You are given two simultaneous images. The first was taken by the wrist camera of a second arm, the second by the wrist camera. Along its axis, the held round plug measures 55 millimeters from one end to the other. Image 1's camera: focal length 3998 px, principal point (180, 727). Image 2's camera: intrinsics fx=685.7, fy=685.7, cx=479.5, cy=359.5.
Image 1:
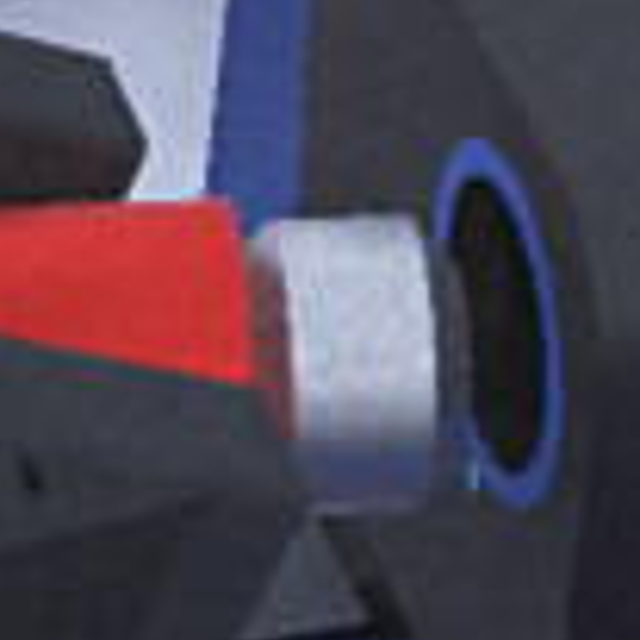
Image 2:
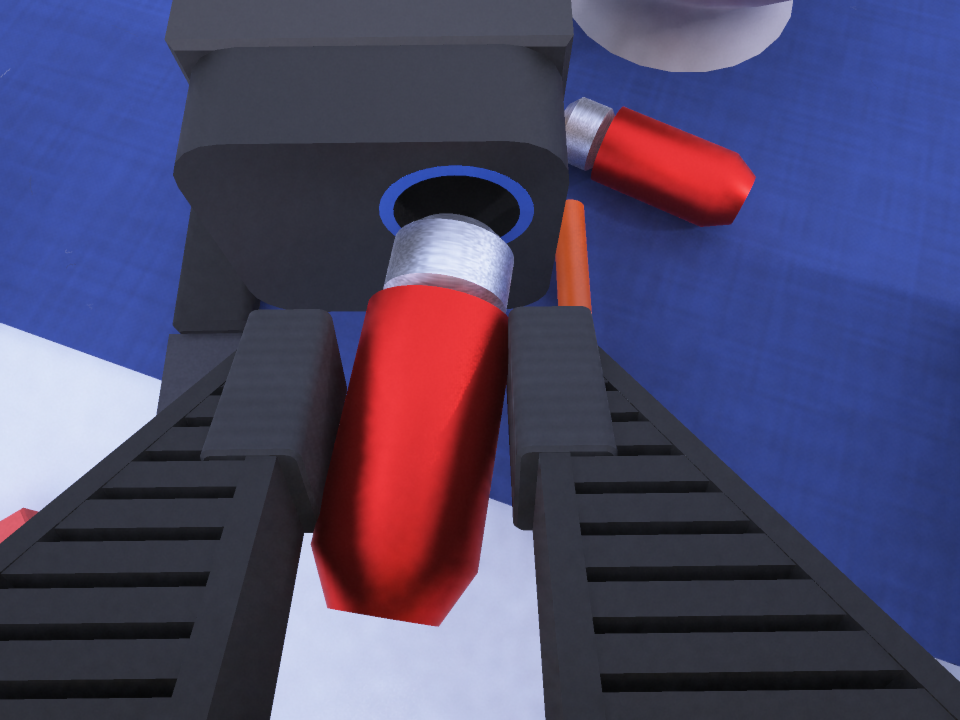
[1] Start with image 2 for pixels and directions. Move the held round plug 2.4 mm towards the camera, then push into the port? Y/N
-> No. Swing the held round plug's rear end 10° right, pivoting on its leading end. Then make that move, and guide it straight in.
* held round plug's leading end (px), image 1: (452, 360)
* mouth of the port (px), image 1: (495, 324)
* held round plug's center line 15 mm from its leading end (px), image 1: (215, 372)
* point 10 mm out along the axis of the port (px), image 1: (342, 348)
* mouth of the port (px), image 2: (456, 213)
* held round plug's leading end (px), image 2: (457, 237)
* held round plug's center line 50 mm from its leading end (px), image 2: (390, 579)
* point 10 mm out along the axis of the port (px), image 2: (456, 273)
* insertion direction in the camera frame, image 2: [-0.01, -0.93, 0.37]
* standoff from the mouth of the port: 2.6 mm
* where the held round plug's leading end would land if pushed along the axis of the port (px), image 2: (457, 222)
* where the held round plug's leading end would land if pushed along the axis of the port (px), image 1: (492, 354)

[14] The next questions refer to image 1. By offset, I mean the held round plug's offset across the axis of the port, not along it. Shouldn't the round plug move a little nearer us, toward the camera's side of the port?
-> Yes

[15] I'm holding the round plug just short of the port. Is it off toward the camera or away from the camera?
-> It's off away from the camera.
